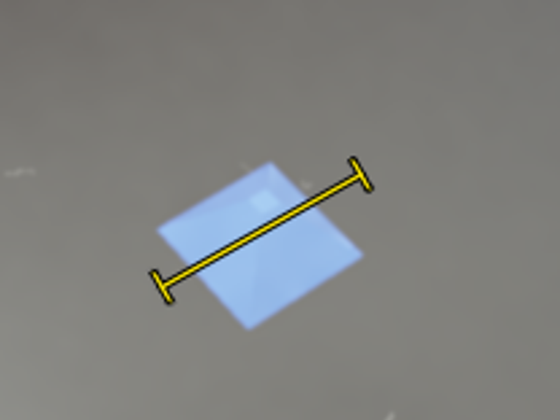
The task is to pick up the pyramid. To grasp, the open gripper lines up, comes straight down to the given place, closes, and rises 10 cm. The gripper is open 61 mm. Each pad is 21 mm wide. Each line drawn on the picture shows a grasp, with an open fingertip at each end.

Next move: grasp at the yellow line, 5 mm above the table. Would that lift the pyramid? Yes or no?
No
